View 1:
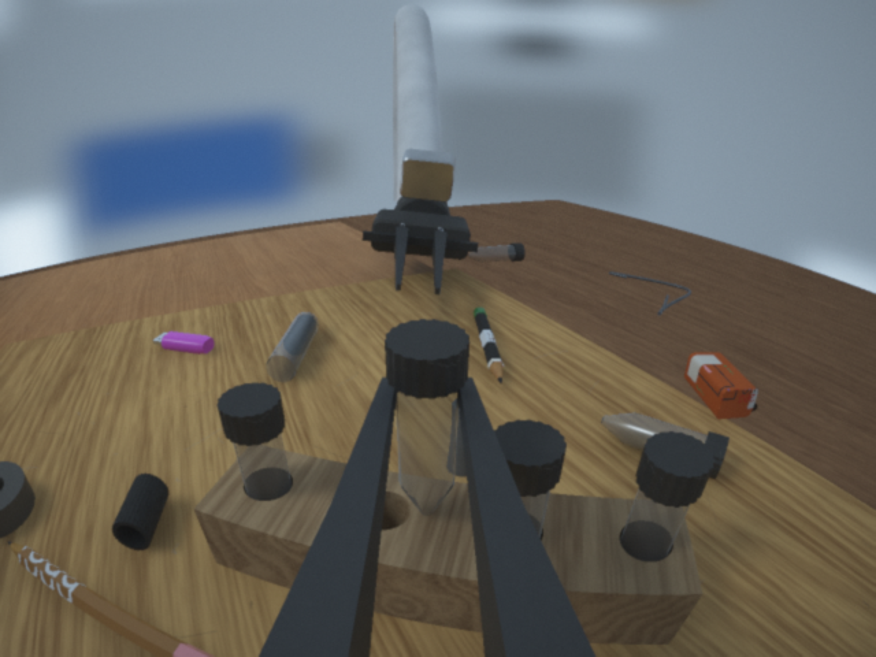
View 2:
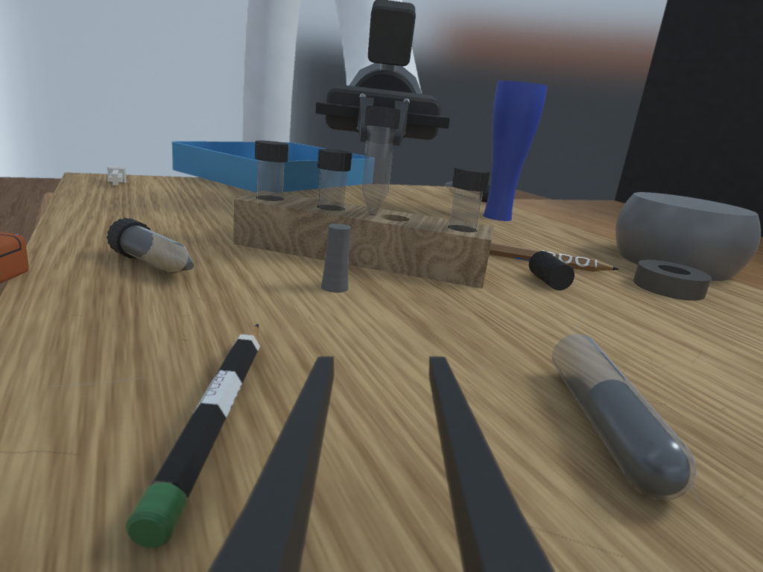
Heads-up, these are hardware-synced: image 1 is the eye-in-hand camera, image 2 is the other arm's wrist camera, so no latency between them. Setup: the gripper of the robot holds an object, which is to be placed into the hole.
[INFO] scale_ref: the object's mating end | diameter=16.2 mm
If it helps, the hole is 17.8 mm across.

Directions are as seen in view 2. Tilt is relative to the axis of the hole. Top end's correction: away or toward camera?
toward
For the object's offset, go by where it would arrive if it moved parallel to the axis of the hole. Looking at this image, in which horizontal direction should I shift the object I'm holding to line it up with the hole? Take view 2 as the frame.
To the right.
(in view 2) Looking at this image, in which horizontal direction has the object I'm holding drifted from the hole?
To the left.
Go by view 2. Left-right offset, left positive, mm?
13.9 mm
